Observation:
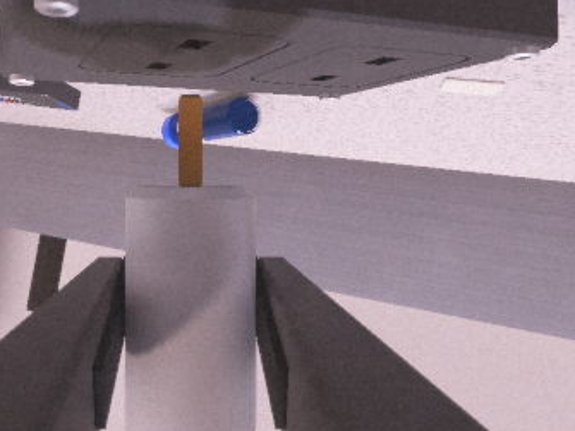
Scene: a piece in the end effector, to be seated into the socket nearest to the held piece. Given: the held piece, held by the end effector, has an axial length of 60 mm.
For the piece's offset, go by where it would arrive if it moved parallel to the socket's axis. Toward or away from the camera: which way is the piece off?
Toward the camera
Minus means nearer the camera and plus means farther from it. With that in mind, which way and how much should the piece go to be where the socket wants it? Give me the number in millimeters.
+4.5 mm
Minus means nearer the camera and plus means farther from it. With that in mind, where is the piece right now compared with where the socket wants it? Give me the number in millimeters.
-4.5 mm
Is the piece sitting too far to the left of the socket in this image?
No
